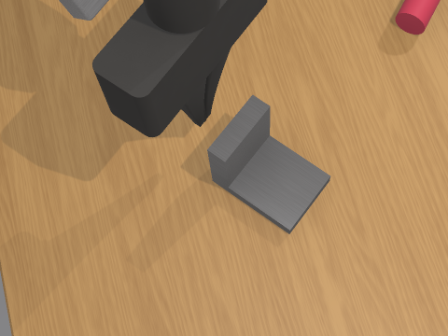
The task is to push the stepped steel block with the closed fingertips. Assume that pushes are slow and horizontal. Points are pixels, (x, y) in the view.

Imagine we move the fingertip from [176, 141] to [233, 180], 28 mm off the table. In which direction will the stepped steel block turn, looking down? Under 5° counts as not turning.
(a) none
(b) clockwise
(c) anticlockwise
c
